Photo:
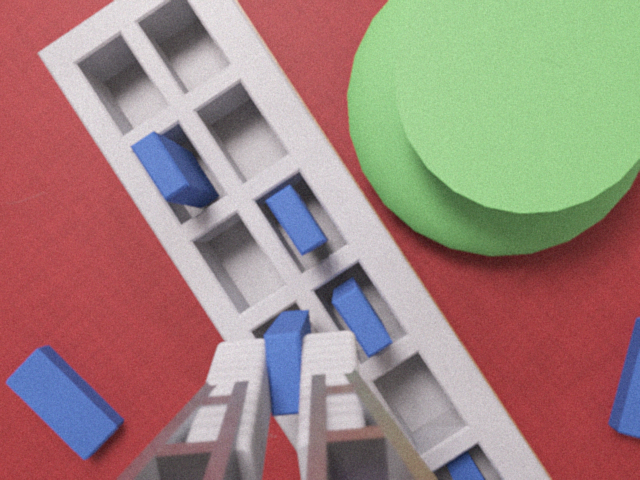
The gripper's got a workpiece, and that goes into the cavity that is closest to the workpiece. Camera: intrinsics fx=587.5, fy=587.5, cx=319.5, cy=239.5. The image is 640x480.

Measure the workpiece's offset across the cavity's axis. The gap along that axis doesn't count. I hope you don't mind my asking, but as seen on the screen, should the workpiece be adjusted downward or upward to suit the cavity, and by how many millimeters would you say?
Downward, 4.7 mm
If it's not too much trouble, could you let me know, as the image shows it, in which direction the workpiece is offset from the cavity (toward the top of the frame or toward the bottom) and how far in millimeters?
Toward the top of the frame, 4.7 mm
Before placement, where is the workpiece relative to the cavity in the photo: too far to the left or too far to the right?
It's too far to the right.
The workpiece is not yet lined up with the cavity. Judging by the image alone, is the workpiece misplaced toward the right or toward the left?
Toward the right
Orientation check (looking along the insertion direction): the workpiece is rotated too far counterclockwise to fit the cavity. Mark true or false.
False
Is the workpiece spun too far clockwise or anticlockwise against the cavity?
clockwise
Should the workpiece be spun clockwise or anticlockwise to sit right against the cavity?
anticlockwise
